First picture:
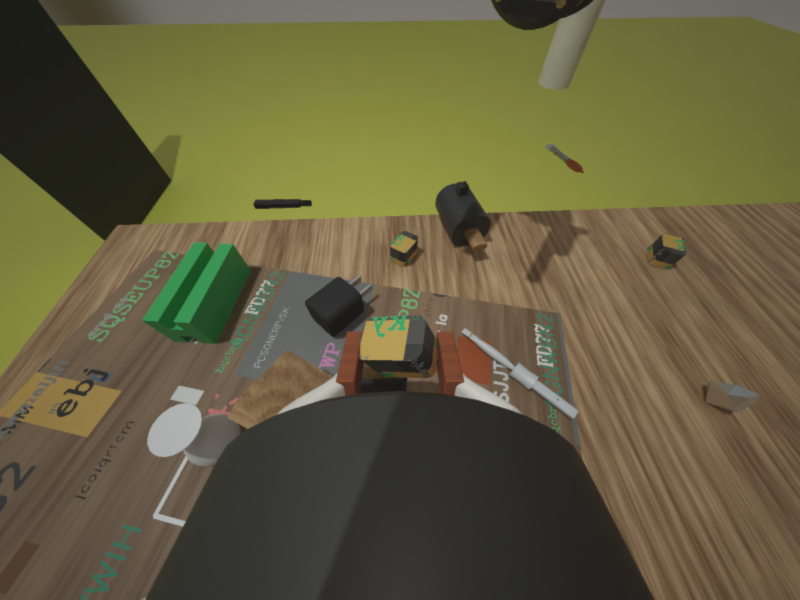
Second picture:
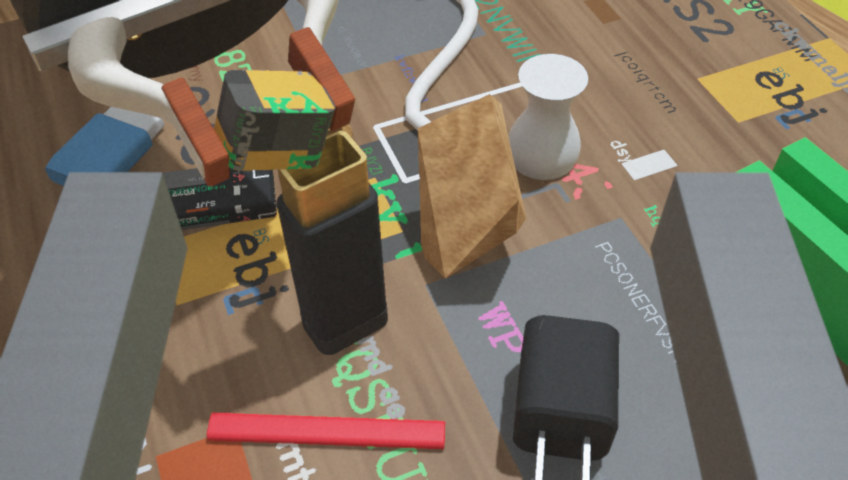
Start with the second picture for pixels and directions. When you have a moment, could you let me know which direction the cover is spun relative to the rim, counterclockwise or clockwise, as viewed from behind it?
Clockwise

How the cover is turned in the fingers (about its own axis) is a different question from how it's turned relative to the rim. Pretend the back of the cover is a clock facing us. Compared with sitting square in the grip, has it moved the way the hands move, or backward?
It has moved the way the hands move, 10°.

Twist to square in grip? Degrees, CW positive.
-10°

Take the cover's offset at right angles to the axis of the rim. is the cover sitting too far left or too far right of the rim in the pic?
too far left

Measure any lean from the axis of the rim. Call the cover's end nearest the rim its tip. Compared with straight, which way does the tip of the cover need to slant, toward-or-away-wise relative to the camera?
Away from the camera

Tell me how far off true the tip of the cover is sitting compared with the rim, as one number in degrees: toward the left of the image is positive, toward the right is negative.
20°
